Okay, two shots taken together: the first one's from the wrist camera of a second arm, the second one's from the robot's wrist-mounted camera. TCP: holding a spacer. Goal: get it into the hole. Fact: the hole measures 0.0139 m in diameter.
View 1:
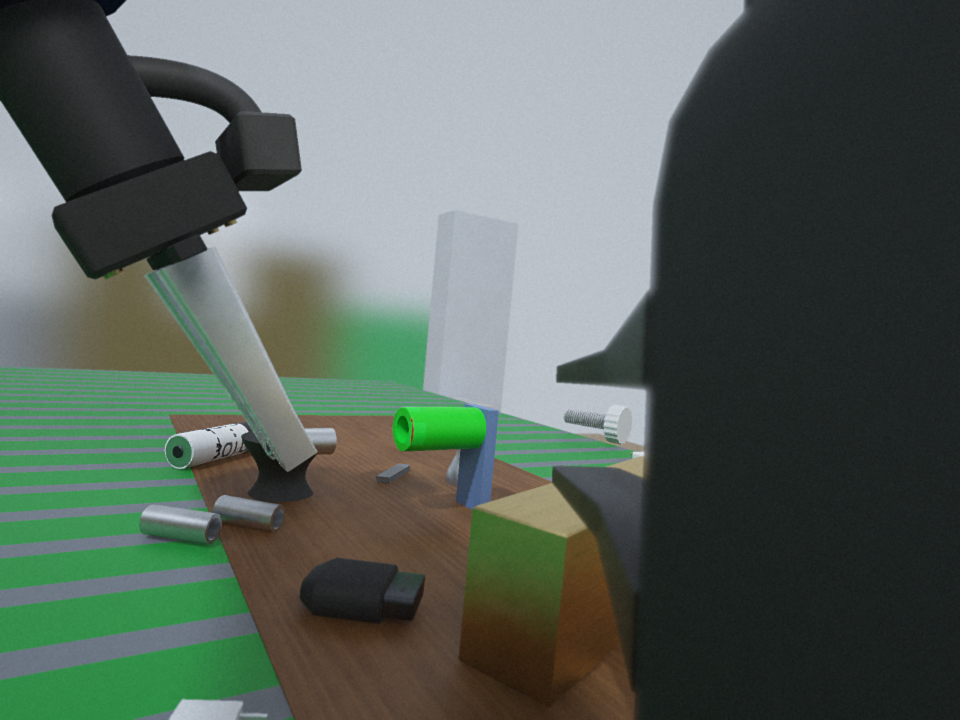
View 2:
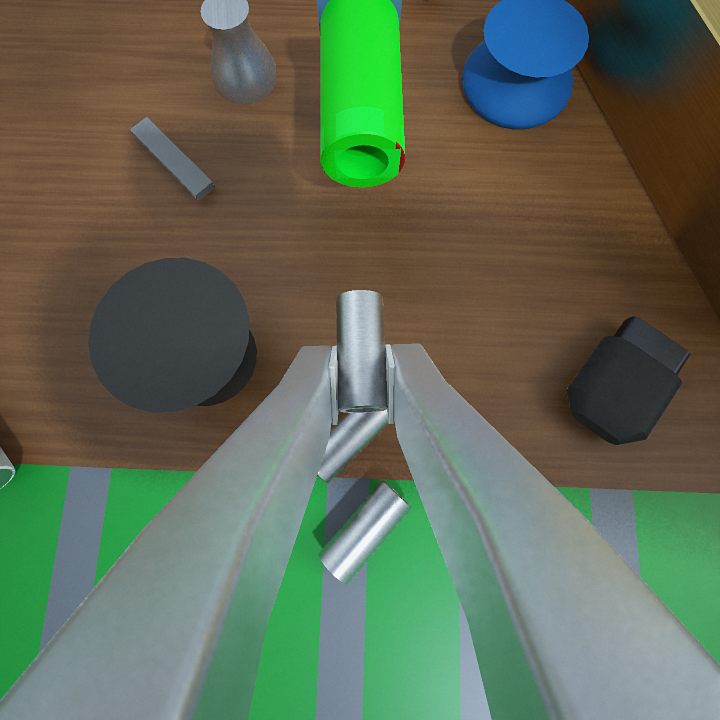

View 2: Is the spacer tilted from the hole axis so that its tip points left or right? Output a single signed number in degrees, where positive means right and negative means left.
-1
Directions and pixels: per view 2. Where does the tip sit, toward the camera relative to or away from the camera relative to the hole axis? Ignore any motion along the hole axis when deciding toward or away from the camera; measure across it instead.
Away
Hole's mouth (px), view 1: (402, 429)
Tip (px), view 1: (331, 441)
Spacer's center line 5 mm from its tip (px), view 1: (321, 441)
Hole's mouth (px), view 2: (362, 163)
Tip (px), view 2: (359, 298)
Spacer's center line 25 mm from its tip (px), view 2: (362, 393)
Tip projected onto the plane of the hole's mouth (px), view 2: (356, 175)
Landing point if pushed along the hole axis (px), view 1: (399, 439)
